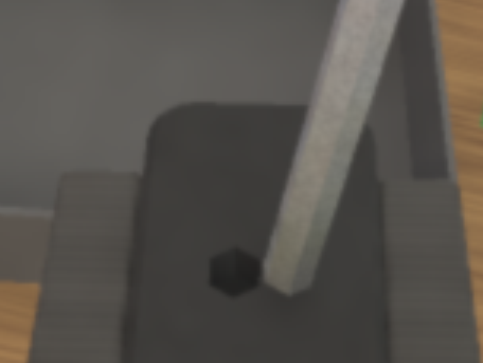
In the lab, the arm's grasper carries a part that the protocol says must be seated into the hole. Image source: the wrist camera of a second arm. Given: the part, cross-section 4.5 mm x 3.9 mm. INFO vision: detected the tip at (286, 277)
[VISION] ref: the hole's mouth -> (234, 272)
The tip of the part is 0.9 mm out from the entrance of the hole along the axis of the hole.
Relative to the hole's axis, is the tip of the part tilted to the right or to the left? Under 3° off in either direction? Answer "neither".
left

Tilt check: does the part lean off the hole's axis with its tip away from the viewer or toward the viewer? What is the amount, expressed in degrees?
toward, 17°

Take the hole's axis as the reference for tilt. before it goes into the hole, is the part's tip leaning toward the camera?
yes

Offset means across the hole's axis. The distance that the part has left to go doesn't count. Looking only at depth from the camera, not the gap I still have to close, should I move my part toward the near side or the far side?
Toward the far side.

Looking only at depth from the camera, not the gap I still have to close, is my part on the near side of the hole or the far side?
It's on the near side.

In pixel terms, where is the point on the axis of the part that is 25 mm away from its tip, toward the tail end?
(358, 40)

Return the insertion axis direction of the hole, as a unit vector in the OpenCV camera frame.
[-0.02, 0.60, 0.80]

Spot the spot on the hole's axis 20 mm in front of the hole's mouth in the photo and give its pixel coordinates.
(233, 140)

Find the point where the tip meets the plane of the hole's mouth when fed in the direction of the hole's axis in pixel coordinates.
(285, 282)
